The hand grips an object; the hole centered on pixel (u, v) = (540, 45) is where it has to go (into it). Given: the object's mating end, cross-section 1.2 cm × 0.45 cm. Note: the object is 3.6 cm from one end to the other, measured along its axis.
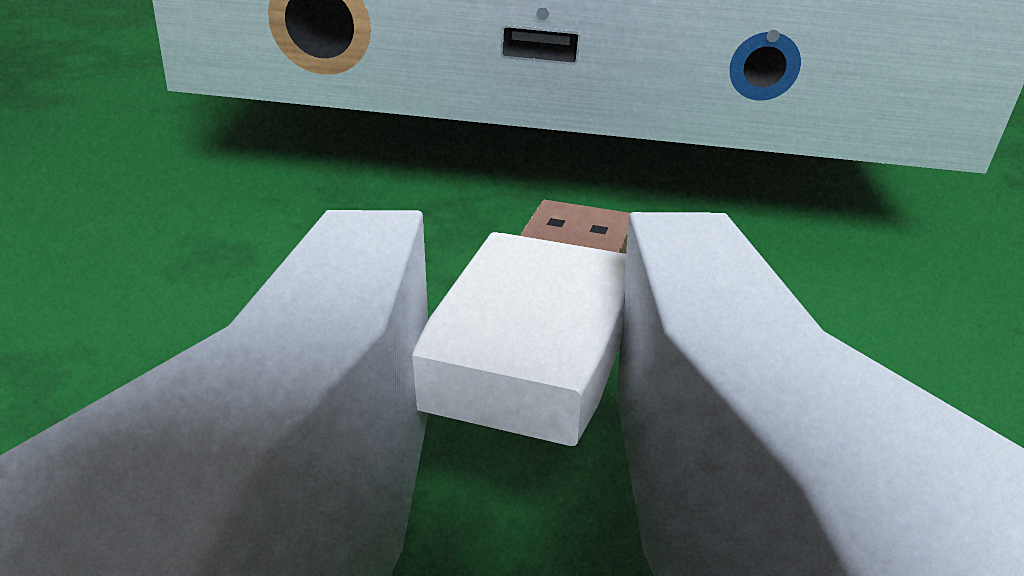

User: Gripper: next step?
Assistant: Tilt the object's tail end 13 degrees right, pivoting on its leading end. Twist it 3 degrees clockwise, as seen from its tail end. Move the object 9.7 mm left and 8.9 mm toward the camera. Then guide it straight in.

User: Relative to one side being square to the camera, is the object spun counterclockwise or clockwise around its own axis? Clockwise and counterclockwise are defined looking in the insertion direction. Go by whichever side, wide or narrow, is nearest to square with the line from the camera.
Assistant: Counterclockwise
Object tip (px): (587, 221)
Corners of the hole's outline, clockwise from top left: (504, 27), (578, 34), (575, 62), (502, 55)
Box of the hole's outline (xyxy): [502, 27, 578, 62]
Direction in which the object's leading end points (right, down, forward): [0.31, -0.52, 0.80]
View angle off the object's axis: 30 degrees
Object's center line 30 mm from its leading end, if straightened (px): (583, 368)
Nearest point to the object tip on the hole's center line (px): (517, 147)
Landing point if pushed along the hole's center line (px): (591, 102)
